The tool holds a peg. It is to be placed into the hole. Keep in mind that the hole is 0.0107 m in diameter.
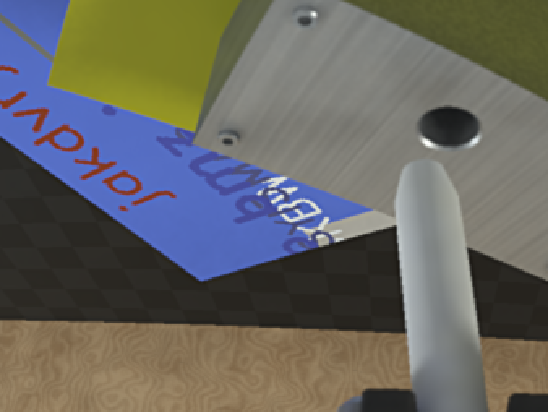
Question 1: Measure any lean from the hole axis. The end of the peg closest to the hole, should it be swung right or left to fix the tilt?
It should be swung right.

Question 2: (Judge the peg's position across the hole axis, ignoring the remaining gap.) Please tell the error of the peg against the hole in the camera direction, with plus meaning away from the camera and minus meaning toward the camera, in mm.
-1.2 mm

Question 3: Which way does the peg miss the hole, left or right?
left
